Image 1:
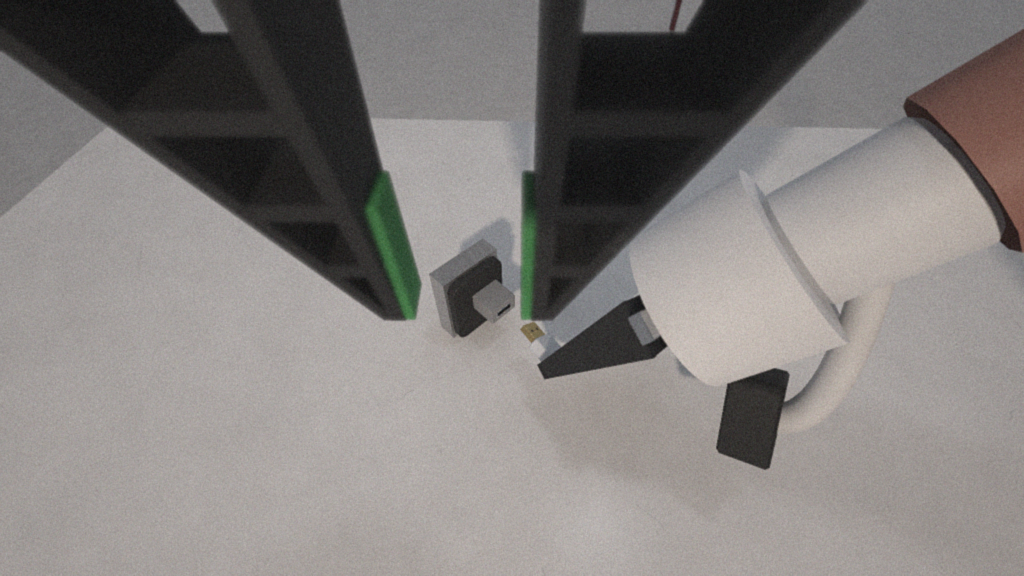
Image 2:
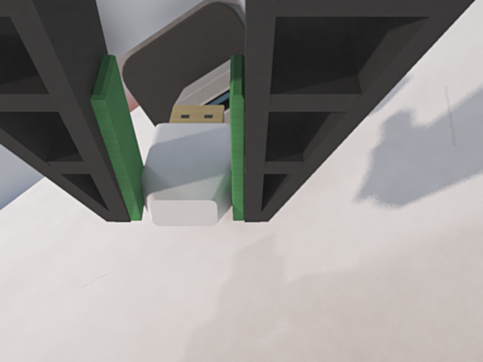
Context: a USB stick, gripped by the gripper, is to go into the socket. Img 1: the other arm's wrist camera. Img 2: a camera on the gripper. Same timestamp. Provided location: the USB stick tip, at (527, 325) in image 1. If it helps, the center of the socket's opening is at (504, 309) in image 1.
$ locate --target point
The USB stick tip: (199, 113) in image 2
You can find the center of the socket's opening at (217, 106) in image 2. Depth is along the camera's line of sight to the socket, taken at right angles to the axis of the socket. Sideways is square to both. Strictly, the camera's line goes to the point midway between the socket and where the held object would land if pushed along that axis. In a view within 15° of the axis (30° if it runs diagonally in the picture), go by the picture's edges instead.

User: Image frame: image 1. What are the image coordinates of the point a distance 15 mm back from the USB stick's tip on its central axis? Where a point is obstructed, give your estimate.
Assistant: (542, 343)
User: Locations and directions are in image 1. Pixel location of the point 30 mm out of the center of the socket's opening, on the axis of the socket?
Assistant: (536, 337)
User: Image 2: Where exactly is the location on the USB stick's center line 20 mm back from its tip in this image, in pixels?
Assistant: (192, 159)
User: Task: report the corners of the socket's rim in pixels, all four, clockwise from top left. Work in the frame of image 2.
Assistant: (194, 110), (230, 87), (239, 102), (203, 123)
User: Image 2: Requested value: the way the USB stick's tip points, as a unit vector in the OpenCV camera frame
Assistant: [0.00, -0.59, 0.80]
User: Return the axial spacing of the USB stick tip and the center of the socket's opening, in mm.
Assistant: 21.5
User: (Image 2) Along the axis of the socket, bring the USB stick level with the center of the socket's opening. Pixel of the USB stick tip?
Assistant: (207, 92)
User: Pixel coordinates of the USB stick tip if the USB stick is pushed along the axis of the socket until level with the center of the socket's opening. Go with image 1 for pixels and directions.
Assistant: (503, 305)
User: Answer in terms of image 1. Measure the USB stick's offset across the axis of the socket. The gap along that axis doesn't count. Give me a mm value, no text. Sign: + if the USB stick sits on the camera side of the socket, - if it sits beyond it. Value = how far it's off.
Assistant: 4.4
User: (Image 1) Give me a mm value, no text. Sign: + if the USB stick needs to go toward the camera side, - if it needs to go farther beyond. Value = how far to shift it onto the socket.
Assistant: -4.4
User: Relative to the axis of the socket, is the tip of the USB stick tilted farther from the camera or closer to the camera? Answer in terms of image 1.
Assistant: closer
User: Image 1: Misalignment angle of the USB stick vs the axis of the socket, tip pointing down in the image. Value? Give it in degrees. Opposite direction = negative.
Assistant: -10
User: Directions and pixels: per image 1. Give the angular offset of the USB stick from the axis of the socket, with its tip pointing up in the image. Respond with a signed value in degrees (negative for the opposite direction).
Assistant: 10
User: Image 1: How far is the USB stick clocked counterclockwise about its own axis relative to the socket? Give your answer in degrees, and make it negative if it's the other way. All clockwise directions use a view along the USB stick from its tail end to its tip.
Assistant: -32
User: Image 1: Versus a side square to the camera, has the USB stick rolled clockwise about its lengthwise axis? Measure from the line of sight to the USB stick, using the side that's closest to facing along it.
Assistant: no
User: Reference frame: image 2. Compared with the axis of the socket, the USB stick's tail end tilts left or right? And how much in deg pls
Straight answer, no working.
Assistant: 1 deg right
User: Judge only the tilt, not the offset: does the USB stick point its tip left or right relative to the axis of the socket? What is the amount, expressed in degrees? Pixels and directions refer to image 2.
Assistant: 1 deg left
